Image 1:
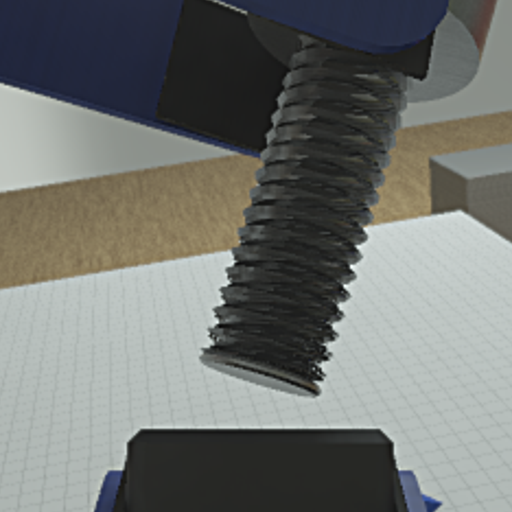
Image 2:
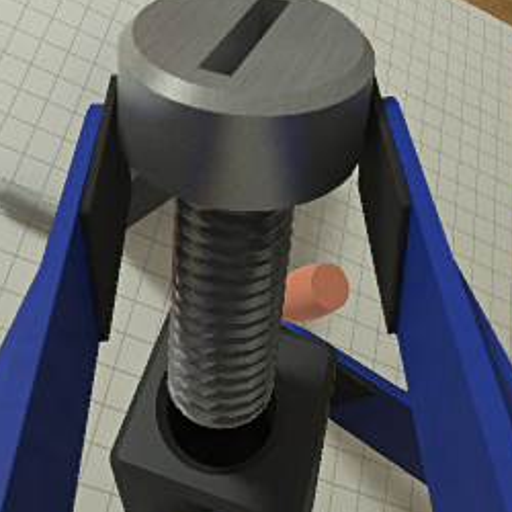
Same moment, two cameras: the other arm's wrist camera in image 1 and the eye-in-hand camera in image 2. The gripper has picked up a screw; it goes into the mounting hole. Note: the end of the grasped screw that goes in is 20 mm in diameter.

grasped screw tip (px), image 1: [258, 380]
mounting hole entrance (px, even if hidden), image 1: [256, 430]
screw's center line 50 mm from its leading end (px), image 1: [349, 78]
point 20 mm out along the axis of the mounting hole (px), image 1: [257, 299]
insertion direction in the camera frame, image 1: [0.00, 0.99, -0.11]
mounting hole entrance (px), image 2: [221, 401]
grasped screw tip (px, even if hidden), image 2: [220, 382]
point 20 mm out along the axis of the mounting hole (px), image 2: [219, 353]
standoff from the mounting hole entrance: 7.7 mm
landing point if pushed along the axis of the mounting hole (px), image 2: [221, 399]
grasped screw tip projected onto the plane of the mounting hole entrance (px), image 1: [258, 430]

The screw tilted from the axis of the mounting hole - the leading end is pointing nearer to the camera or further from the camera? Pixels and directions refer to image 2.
nearer

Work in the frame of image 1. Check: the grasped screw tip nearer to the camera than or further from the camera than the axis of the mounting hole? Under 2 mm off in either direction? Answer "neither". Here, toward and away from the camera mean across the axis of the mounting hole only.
neither
